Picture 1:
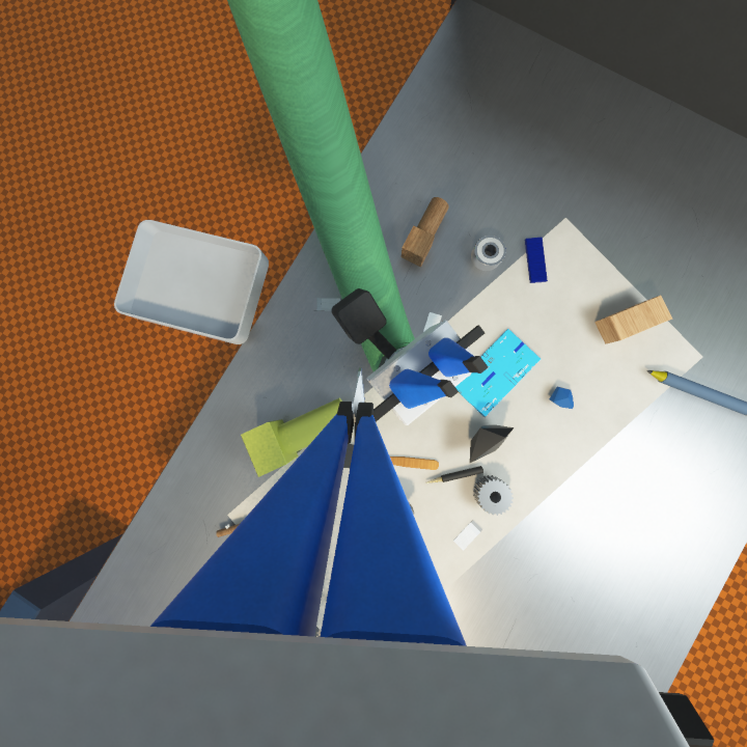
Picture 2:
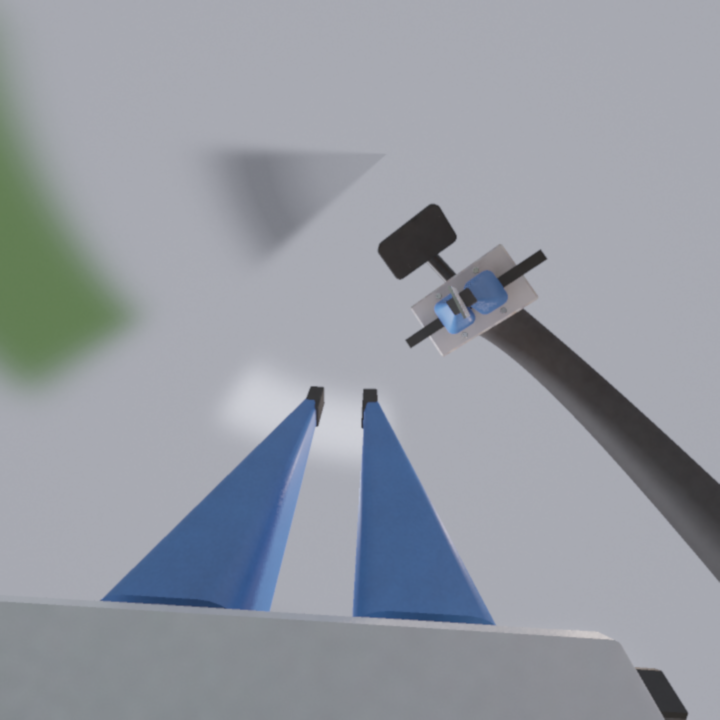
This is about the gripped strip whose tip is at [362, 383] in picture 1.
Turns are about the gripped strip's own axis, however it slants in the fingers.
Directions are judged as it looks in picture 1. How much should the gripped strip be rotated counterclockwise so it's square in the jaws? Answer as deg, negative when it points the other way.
-7
